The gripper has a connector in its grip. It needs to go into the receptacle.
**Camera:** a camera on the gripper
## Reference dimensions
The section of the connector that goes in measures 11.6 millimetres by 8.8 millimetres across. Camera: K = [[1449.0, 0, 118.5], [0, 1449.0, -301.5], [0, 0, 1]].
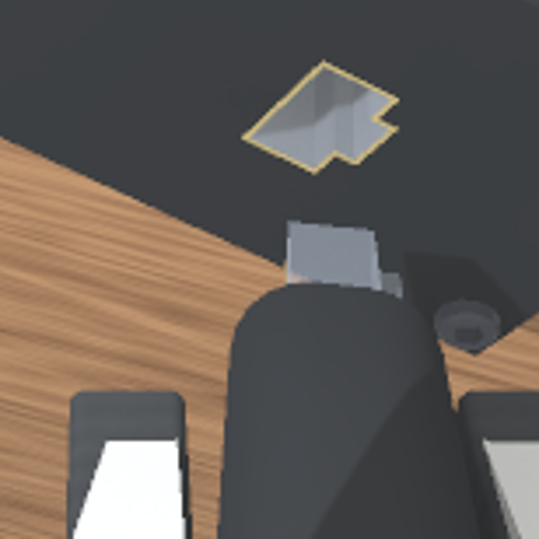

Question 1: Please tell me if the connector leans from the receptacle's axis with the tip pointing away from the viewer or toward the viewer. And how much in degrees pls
28.4 degrees away
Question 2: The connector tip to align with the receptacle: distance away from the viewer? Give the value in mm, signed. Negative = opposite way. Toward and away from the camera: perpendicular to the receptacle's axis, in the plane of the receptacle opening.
1.0
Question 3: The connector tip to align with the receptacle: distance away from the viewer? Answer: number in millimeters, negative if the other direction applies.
1.0
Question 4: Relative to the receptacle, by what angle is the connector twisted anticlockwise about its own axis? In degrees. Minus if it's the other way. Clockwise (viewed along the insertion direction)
29.9
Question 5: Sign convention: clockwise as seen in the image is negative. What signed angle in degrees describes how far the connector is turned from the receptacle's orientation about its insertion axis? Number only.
29.9
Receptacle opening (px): [318, 118]
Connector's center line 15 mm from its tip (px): [332, 407]
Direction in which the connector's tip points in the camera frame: [0.11, -0.11, 0.99]
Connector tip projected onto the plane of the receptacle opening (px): [326, 112]
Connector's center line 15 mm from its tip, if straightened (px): [325, 486]
